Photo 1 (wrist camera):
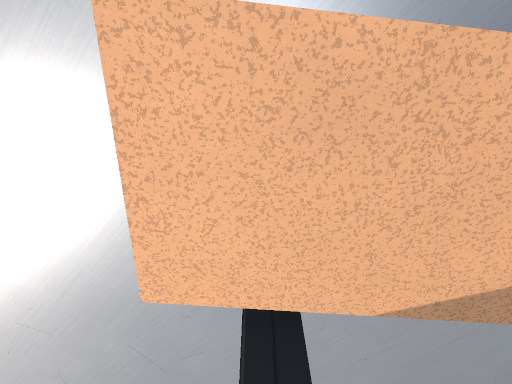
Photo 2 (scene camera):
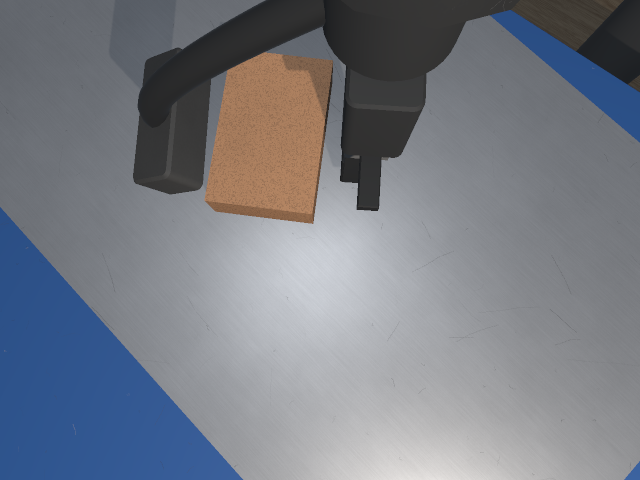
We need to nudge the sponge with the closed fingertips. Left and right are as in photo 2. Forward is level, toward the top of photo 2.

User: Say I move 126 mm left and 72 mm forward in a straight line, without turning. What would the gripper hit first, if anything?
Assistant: The sponge
